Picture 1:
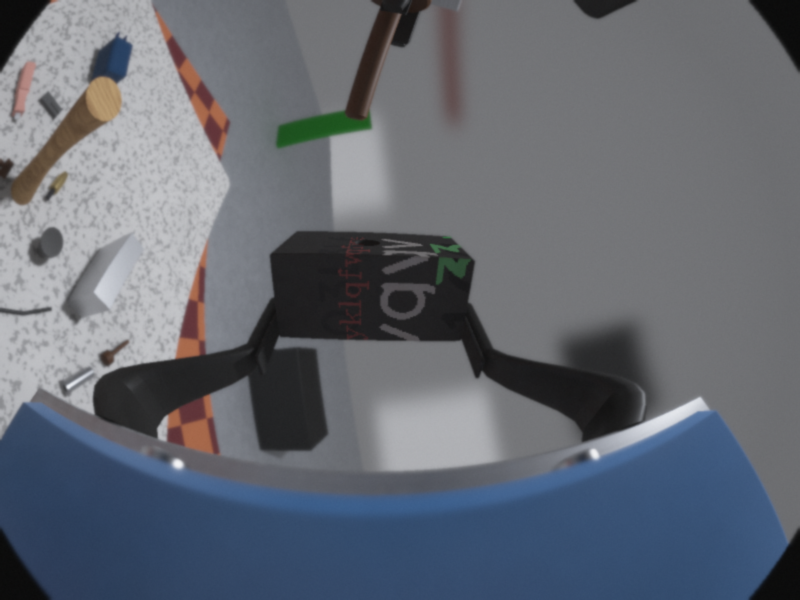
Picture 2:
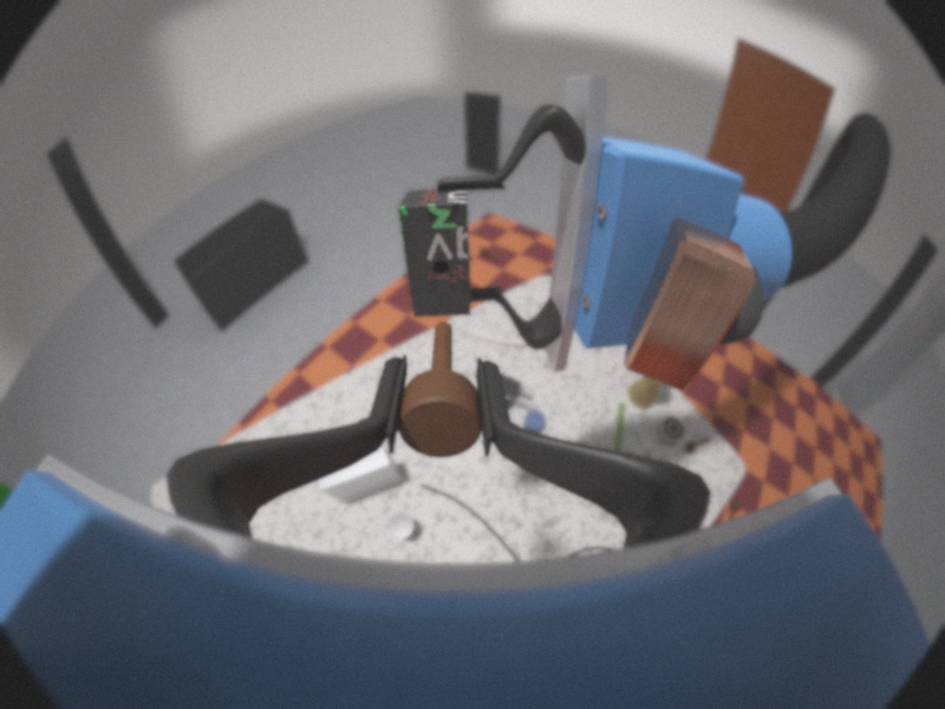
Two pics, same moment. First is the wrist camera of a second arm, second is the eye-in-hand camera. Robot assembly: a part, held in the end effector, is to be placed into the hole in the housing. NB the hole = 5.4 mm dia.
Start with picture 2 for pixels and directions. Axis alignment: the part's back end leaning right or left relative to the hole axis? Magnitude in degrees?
1° right
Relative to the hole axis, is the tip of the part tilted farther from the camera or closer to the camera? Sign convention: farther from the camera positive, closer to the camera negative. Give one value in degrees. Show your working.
If it were straight, the part would be seen about 38° from end-on
It's seen about 26° from end-on
Its back end leans 38 - 26 = 12° closer to the camera, so its tip points farther from the camera
So: 12
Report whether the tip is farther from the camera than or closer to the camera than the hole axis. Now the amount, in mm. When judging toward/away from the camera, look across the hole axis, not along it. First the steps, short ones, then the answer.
Picture 2: tip at (443, 328), hole at (441, 268)
Picture 1: tip at (354, 118), hole at (367, 242)
Let g be the gap along the axis, d the offset away from picture 2's camera, and s the offset to the right in picture 2
s ≈ 2.7 mm
In picture 2 it looks 14.9 mm out along the axis: 0.47 g + 0.88 d - 0.02 s = 14.9
In picture 1 it looks 24.3 mm out along the axis: 0.97 g + 0.05 d - 0.24 s = 24.3
Solving: g = 25.5 mm, d = 3.3 mm
So: 3.3 mm farther
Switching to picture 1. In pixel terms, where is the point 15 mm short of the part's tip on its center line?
(376, 50)
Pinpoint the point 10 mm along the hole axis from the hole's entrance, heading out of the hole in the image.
(369, 195)
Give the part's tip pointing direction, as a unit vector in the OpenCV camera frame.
[-0.27, 0.85, 0.45]
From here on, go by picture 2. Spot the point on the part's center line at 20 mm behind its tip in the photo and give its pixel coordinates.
(441, 371)
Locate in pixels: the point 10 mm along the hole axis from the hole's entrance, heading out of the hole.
(438, 284)
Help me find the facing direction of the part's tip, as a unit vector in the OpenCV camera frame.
[-0.05, -0.51, 0.86]
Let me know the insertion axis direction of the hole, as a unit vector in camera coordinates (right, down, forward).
[-0.01, -0.68, 0.74]
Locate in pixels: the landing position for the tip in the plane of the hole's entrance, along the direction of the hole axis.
(448, 278)
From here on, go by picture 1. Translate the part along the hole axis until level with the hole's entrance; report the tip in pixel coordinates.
(349, 244)
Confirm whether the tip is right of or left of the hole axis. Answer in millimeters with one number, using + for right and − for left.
-3.8
